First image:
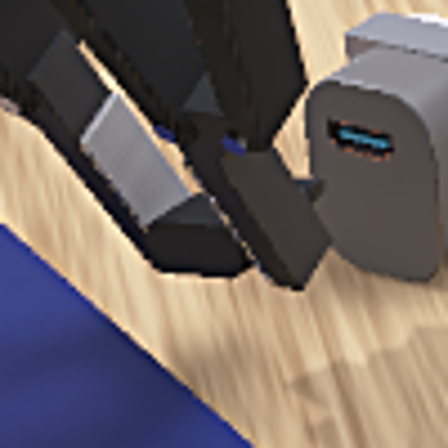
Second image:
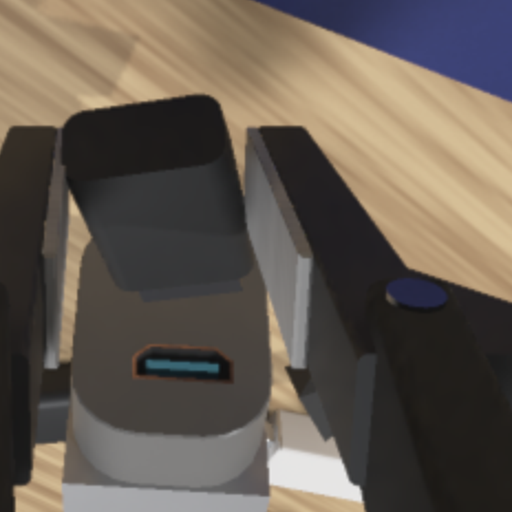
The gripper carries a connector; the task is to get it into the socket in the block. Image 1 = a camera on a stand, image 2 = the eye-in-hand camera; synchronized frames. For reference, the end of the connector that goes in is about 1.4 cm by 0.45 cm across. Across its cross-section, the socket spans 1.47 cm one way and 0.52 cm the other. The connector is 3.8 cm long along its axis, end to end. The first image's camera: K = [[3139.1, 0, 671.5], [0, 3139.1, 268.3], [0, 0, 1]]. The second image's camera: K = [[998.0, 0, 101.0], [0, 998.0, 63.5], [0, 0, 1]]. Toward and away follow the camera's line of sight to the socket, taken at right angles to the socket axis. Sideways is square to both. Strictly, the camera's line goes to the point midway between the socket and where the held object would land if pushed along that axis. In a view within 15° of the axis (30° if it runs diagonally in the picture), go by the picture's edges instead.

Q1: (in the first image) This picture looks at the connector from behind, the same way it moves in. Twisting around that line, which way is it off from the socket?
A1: Counterclockwise.

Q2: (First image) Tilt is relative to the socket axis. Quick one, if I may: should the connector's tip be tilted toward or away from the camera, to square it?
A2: Toward
